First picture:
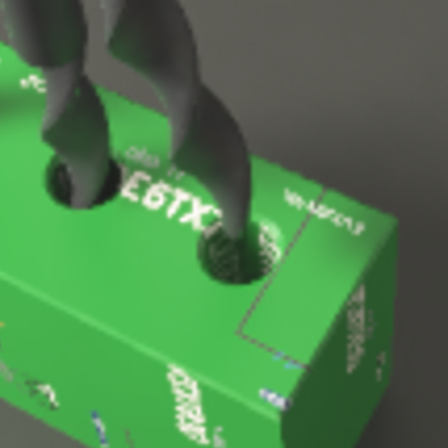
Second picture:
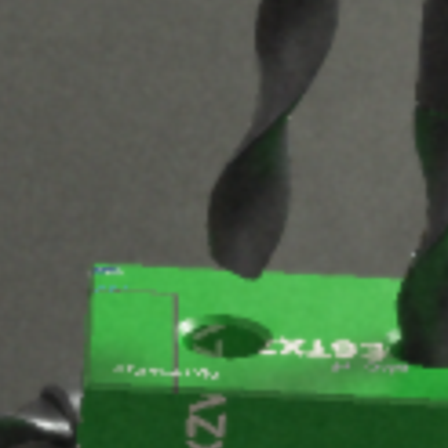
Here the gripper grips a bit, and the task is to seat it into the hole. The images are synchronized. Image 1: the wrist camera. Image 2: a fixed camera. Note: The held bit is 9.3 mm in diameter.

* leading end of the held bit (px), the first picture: (235,206)
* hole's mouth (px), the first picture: (240,248)
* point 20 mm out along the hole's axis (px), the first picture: (231,167)
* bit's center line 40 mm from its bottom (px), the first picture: (139,19)
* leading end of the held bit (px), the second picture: (233,265)
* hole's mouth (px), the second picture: (224,336)
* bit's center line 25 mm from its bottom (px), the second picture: (286,62)
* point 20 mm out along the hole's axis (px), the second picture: (236,178)
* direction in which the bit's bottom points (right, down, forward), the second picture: [-0.25, 0.95, 0.17]
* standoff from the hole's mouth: 0.94 cm
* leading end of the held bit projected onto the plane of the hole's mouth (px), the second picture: (227,338)
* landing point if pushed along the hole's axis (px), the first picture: (239,243)
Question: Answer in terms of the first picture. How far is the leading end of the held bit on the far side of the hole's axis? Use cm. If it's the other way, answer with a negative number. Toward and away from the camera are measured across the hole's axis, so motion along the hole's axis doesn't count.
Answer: 0.08
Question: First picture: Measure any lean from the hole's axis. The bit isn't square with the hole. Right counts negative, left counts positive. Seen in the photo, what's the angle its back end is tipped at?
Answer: 11°
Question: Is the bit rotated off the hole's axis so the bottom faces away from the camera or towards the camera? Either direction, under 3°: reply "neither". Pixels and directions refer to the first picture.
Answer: neither
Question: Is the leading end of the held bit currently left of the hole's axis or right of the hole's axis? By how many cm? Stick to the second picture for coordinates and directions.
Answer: right, 0.05 cm
